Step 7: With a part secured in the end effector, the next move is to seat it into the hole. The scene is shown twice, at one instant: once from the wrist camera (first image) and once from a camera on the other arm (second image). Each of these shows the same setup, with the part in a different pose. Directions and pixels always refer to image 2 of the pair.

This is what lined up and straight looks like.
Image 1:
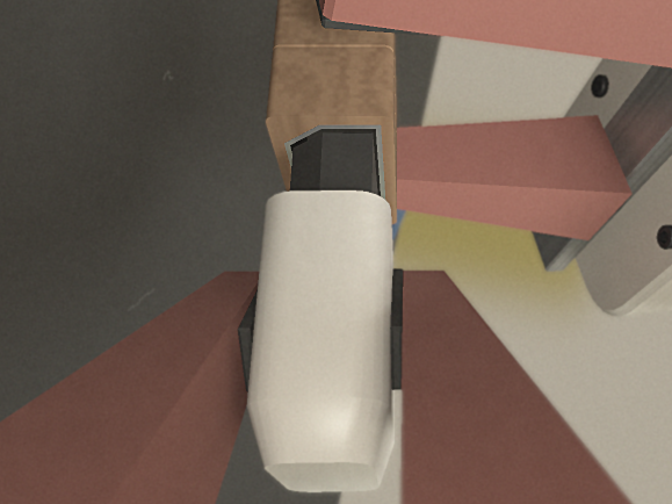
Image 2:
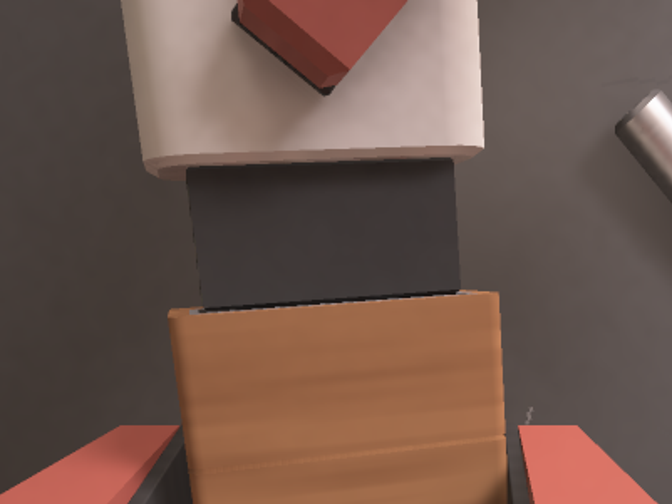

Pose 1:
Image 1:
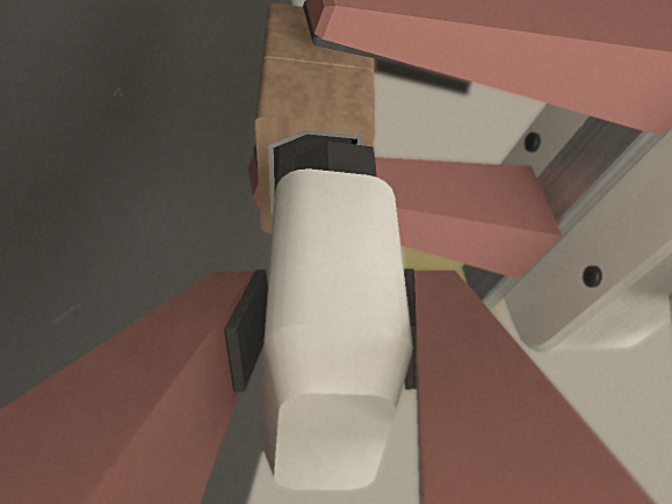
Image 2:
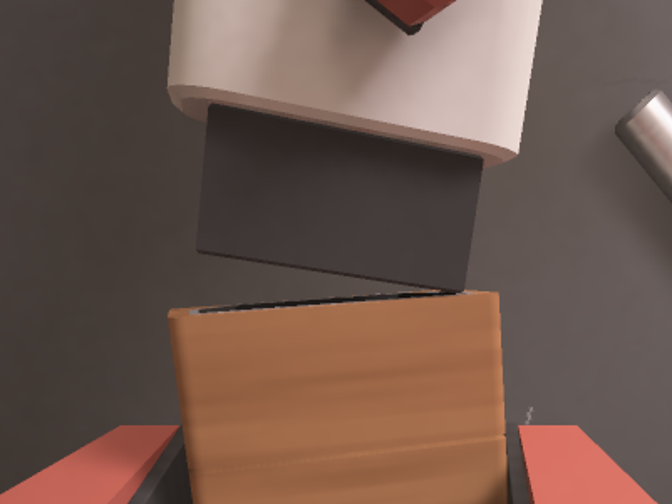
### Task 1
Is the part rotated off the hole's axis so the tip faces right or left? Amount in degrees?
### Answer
left, 12°
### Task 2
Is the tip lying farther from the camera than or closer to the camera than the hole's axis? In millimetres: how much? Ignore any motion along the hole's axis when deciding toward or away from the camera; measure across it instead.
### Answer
closer, 2.4 mm
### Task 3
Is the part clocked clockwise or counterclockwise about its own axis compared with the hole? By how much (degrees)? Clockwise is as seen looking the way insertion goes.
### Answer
clockwise, 2°
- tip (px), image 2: (327, 273)
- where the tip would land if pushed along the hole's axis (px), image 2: (329, 302)

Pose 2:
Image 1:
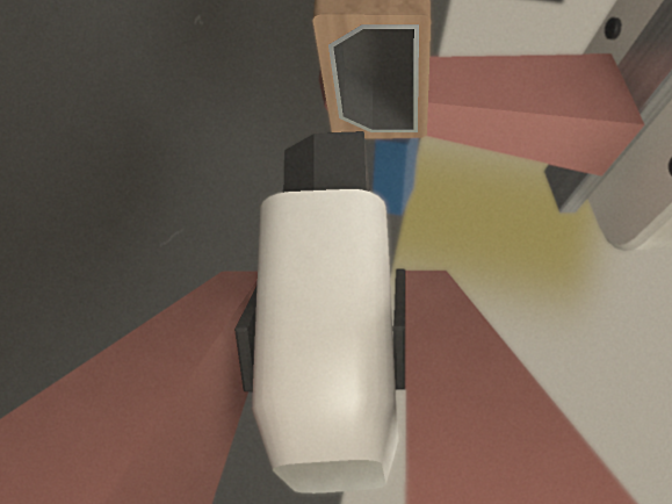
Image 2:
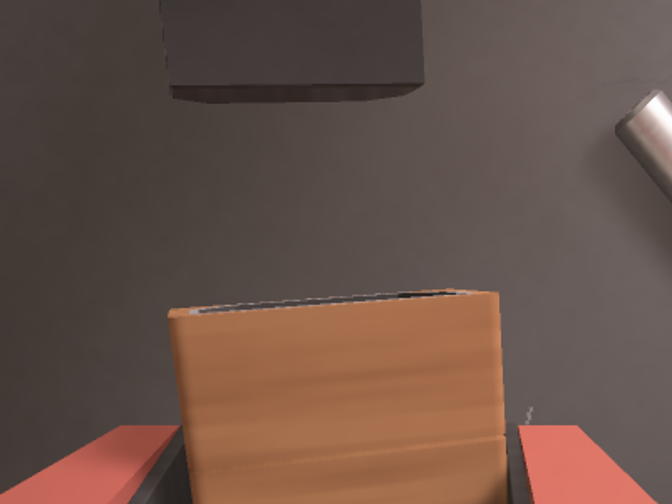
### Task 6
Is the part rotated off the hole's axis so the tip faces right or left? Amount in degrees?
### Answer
left, 1°
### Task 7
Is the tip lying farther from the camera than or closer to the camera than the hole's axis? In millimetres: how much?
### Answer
farther, 6.2 mm
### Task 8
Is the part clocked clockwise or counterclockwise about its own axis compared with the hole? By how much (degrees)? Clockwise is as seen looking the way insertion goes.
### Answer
0°
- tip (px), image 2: (294, 95)
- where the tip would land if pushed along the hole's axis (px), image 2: (313, 299)
